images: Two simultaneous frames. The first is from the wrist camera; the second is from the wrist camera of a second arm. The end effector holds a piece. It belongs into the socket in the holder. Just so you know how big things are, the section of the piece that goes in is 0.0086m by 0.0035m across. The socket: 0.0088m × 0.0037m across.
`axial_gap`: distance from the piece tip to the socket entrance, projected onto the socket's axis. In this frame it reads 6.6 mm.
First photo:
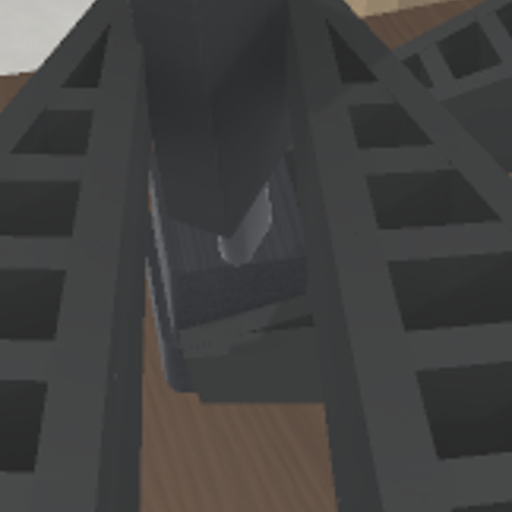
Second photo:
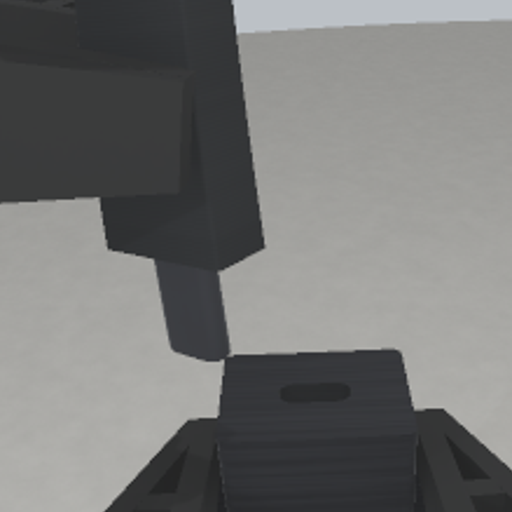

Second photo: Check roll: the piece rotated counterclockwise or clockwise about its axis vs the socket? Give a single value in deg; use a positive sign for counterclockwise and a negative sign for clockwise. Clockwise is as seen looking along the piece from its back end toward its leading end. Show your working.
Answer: Across its leading end, its midline runs from [190, 356] to [210, 344]
Matched to the socket, that would run from [198, 357] to [201, 344]
So it's rolled about 37° clockwise
So: -37

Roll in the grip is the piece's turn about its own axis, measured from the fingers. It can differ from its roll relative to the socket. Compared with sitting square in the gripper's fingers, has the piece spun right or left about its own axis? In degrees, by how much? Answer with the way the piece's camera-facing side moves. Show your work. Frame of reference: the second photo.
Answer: Across its leading end, its midline runs from [190, 356] to [210, 344]
Square in the fingers, that would run from [196, 357] to [203, 344]
So it's rolled about 29° left
So: 29° left

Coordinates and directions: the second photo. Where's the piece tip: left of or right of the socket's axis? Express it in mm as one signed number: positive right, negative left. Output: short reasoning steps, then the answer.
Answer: Leading end at [200, 350], socket at [314, 392]
Gap along the axis ≈ 6.6 mm
Pushed straight in, it lands at [206, 397]
Its miss has a component of 108.6 px left
Scale that way ≈ 8.36 px/mm
Offset = 108.6 / 8.36 = 13.0 mm
So: -13.0

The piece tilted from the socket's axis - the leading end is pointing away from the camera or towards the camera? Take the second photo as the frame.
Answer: towards
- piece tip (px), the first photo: [246, 238]
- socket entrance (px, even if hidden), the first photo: [226, 199]
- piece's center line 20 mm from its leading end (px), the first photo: [230, 121]
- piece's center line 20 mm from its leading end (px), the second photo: [172, 182]
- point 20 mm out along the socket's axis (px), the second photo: [308, 240]
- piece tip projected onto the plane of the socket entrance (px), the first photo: [246, 274]

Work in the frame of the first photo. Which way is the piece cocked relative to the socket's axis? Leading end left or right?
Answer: right

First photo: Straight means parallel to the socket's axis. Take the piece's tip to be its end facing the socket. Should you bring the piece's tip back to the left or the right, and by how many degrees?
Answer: The left, 5°
